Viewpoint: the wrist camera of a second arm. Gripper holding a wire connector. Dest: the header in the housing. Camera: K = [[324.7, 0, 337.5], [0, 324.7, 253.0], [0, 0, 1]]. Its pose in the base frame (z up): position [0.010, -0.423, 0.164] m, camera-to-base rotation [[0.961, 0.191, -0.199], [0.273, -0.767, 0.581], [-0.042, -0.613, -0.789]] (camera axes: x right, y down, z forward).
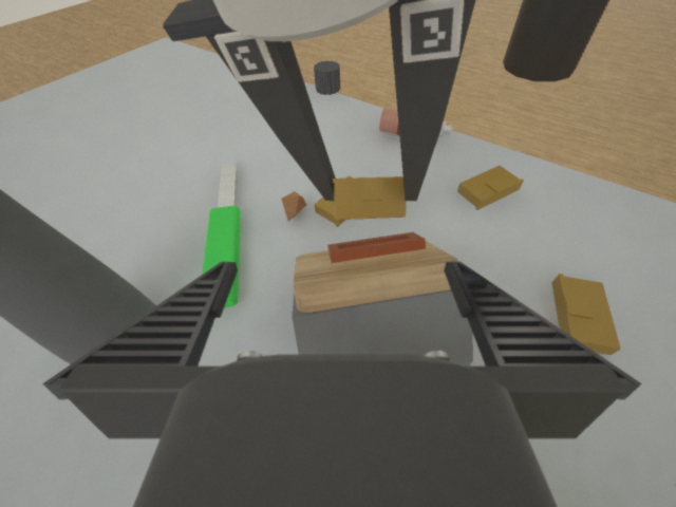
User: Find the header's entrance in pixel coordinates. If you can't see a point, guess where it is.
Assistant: [374, 241]
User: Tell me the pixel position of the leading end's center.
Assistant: [369, 217]
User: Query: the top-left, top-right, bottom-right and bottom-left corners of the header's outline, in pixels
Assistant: [337, 245], [406, 234], [411, 238], [339, 248]
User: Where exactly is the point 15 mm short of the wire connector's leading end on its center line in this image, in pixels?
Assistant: [369, 190]
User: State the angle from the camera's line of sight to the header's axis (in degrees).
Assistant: 77
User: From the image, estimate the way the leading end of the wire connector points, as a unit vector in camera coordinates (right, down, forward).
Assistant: [0.03, 0.97, 0.25]
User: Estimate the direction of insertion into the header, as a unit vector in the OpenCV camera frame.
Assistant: [0.13, 0.96, 0.25]
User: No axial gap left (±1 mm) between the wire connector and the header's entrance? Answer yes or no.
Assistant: no
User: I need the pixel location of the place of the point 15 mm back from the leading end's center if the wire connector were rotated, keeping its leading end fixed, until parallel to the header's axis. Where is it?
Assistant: [367, 190]
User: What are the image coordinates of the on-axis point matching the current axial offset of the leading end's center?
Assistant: [371, 219]
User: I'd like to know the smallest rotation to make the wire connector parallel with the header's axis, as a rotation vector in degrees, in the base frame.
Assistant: [2, -4, 4]
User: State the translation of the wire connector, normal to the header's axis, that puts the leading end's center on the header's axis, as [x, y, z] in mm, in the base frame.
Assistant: [2.0, -5.2, 4.3]
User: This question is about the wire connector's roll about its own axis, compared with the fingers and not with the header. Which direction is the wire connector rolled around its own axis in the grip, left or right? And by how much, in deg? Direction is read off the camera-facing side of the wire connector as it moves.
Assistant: 22 degrees right
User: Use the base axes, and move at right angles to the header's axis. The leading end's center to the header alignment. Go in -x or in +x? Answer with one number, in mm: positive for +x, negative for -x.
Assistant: +2
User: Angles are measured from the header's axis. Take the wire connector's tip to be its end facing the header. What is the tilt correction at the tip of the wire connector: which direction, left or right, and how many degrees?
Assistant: Right, 6°
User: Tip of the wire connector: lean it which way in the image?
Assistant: Right
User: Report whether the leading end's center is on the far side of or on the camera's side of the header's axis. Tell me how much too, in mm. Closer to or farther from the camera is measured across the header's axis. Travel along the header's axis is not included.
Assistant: Unclear from this view: somewhere between 0 mm and 11 mm to the far side. I'd look again from closer, or from another side.
